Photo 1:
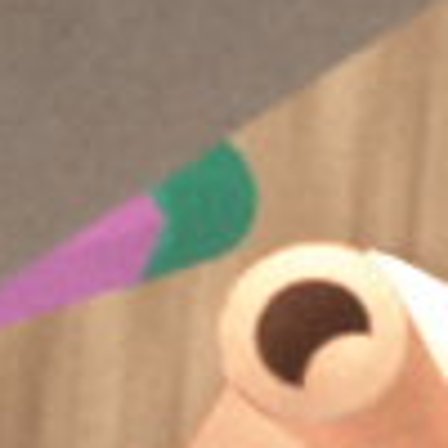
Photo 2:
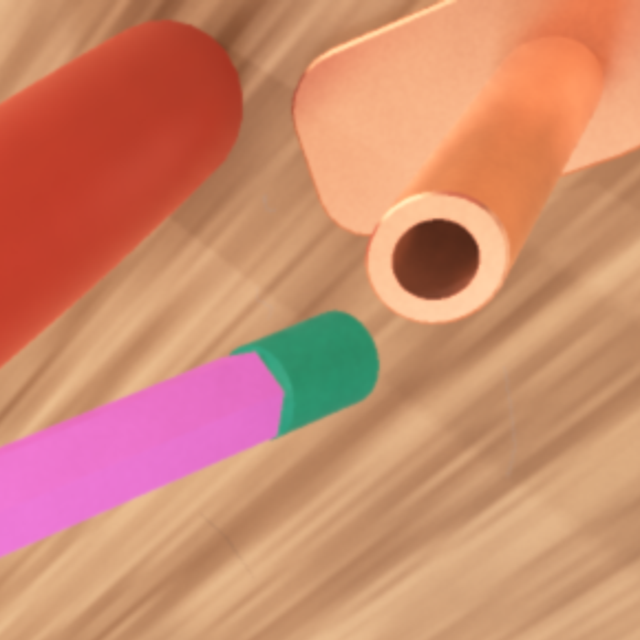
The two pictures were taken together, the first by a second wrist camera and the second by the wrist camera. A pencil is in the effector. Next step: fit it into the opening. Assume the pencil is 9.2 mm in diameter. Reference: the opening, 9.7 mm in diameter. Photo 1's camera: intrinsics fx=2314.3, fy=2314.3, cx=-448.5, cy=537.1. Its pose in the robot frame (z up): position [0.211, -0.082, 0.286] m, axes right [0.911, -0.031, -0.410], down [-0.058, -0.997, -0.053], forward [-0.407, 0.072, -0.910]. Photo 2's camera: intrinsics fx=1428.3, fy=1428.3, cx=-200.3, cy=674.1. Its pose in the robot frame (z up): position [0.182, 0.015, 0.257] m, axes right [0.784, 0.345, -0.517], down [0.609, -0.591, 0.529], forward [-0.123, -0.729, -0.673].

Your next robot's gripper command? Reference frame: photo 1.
Tilt the pencil's rear end 22.8° right and 16.6° up in the image, pivoting on its leading end. Move the pencil 2.7 mm right and 4.2 mm down in the image. Then push it straight in.
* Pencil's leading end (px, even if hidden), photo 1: [204, 194]
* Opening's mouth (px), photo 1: [312, 333]
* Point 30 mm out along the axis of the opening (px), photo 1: [267, 278]
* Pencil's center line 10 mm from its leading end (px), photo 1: [124, 217]
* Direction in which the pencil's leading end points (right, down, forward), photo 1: [0.71, -0.25, 0.66]
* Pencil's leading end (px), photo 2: [348, 354]
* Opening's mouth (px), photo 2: [435, 260]
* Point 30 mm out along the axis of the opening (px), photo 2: [371, 357]
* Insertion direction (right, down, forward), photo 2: [0.52, -0.53, 0.67]
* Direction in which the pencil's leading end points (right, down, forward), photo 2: [0.86, -0.38, 0.34]
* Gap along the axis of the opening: 41.7 mm
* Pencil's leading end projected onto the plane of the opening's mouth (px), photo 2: [441, 217]
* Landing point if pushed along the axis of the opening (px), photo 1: [279, 286]
